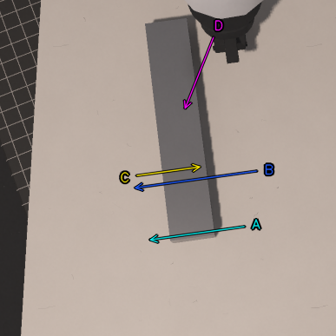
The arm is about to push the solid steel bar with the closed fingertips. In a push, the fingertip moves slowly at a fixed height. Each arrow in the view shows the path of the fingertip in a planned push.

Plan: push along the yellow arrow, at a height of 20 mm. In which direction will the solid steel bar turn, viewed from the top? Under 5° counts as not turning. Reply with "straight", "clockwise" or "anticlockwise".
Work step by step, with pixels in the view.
The push goes from [136, 175] to [199, 166].
In the view, it goes mostly right.
The center of mass is at [180, 129].
The push's line passes below the center of mass.
Pushing right, below the center of mass, turns it counterclockwise.
Answer: anticlockwise
